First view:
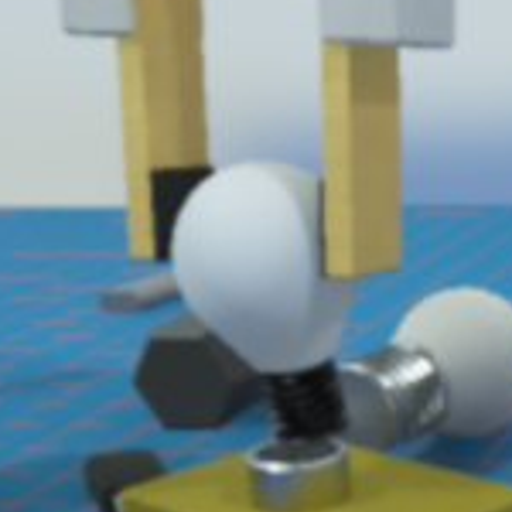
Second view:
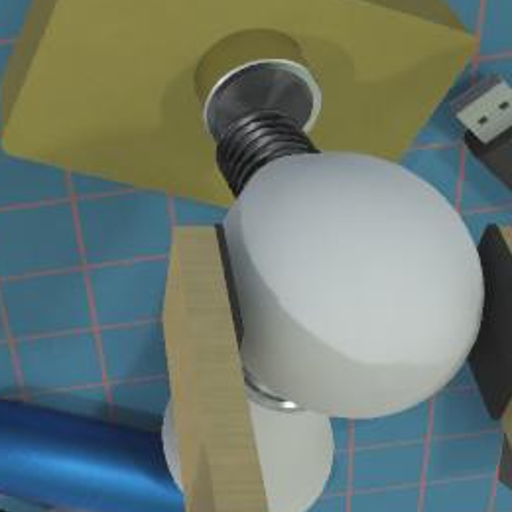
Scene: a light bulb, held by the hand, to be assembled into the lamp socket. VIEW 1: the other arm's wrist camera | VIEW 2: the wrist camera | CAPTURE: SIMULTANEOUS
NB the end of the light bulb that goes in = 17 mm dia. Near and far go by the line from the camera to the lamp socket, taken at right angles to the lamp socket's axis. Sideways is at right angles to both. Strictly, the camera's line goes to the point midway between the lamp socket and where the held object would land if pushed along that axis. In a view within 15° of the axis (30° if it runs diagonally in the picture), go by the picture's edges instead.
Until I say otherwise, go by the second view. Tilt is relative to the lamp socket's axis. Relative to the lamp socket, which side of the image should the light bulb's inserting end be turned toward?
Right
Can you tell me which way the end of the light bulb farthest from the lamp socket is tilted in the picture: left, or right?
Right
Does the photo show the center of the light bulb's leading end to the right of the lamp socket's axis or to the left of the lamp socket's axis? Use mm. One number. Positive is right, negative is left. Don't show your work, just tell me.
-3.2
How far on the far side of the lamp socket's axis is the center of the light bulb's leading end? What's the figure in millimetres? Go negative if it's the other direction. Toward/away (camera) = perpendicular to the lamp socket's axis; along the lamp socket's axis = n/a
5.4
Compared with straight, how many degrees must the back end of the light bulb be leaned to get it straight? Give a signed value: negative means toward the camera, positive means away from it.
+5°
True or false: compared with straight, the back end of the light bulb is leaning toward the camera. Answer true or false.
true
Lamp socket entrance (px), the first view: (296, 451)
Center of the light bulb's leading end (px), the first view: (313, 431)
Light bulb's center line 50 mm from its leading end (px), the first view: (255, 204)
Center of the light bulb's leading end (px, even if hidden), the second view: (258, 146)
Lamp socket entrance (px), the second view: (263, 109)
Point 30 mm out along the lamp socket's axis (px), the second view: (309, 222)
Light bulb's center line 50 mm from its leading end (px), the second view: (372, 332)
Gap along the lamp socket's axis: 2.7 mm
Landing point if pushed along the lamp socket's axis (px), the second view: (255, 137)
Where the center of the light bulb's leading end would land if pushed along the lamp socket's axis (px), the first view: (314, 442)
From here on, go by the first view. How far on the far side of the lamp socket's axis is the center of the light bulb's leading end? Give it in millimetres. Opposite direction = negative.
4.9
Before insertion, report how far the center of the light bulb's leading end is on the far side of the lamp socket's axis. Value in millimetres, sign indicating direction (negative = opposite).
4.9
